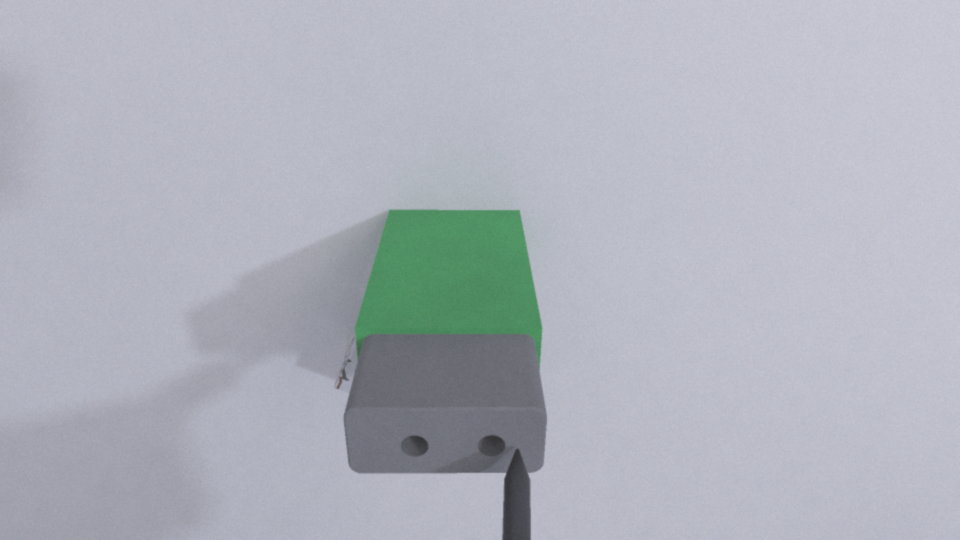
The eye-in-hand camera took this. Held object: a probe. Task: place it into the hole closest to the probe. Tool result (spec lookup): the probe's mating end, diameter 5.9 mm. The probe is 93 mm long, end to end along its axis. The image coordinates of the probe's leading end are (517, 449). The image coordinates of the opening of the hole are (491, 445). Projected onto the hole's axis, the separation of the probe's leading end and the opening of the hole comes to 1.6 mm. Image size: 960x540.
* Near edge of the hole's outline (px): (490, 435)
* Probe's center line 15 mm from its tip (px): (516, 503)
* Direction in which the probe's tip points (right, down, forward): [0.06, -0.54, 0.84]
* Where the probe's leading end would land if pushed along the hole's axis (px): (516, 445)
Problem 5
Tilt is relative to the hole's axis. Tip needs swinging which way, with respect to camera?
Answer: Away from the camera.
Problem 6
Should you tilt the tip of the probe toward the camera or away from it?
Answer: away
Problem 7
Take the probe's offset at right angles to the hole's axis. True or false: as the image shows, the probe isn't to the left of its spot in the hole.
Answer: True
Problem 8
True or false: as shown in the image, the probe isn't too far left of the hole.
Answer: True
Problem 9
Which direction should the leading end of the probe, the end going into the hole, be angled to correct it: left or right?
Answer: left
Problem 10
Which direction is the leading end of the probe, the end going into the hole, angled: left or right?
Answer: right
